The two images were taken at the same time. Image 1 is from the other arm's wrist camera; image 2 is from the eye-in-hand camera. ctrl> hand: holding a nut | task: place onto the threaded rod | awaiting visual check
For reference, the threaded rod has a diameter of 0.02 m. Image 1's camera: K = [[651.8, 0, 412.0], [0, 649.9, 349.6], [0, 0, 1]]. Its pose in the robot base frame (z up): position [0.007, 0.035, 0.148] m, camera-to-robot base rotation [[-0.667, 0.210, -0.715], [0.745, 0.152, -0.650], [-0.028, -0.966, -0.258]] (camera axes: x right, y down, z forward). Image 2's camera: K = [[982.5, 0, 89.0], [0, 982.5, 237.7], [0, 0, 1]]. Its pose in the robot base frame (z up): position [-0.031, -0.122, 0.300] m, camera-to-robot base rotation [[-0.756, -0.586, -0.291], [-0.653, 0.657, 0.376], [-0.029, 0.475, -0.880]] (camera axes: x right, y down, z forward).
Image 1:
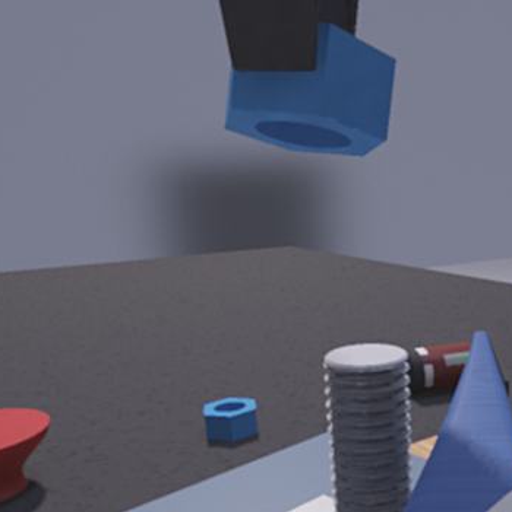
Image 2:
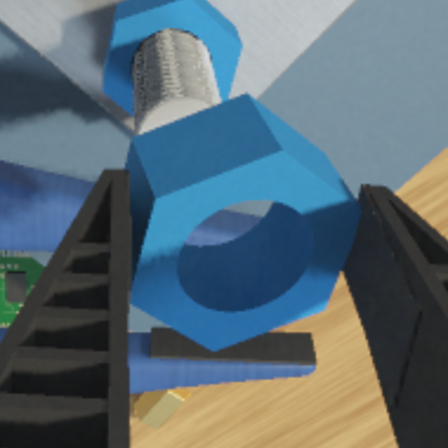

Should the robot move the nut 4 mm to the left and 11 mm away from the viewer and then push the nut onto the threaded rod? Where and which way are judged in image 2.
No. Swing the nut's rear end 9° to the left and 10° toward the viewer, pivoting on its leading end. Then make that move, and slide it straight on.
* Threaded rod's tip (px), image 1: (366,354)
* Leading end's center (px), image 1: (303,135)
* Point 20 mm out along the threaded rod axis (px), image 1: (361,267)
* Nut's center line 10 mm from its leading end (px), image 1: (308,88)
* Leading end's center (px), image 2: (214,194)
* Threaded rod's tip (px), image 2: (181,141)
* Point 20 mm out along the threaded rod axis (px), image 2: (187,182)
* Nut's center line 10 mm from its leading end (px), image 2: (232,230)
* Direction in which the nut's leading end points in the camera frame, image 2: [-0.17, -0.59, 0.79]
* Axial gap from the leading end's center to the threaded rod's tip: 49 mm
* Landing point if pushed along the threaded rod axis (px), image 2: (194,90)
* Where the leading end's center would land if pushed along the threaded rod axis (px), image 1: (318,352)
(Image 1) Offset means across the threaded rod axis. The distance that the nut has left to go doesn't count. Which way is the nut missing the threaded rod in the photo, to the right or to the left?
It's missing it to the left.
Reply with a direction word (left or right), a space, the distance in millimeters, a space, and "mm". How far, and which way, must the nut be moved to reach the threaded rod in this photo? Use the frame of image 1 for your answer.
right 11 mm
